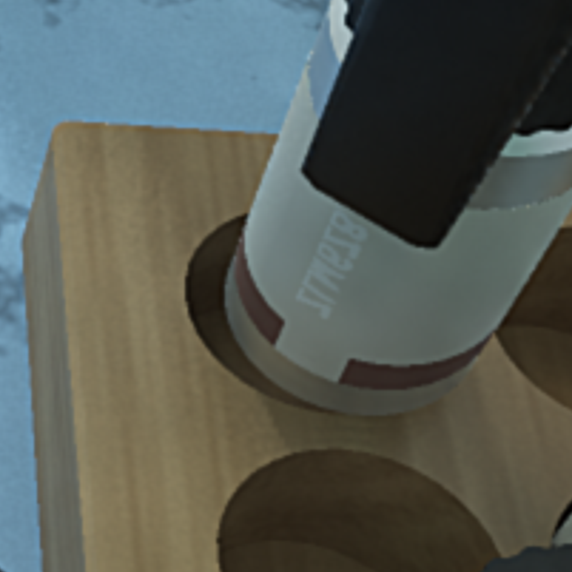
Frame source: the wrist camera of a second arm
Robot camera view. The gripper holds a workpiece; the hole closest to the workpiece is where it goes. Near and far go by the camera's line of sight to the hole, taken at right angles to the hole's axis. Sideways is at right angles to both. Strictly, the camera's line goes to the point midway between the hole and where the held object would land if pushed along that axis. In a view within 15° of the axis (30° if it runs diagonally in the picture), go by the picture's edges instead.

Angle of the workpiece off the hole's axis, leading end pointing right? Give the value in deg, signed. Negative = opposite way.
1
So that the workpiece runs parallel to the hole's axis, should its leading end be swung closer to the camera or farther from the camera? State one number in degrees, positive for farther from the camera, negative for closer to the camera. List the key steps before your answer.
If it were straight, the workpiece would be seen about 43° from end-on
It's seen about 37° from end-on
Its back end leans 43 - 37 = 6° closer to the camera, so its leading end points farther from the camera
Final answer: -6
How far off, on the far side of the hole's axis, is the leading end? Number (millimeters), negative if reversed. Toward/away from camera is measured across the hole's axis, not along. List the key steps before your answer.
Leading end at [347, 317], hole at [316, 306]
Gap along the axis ≈ 1.4 mm
Pushed straight in, it lands at [343, 324]
Its miss has a component of 5.4 px closer to the camera
Scale that way ≈ 6.34 px/mm
Offset = 5.4 / 6.34 = 0.9 mm
Final answer: -0.9
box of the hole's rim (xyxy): [184, 207, 450, 414]
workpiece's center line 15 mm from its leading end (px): [384, 242]
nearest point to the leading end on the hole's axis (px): [320, 299]
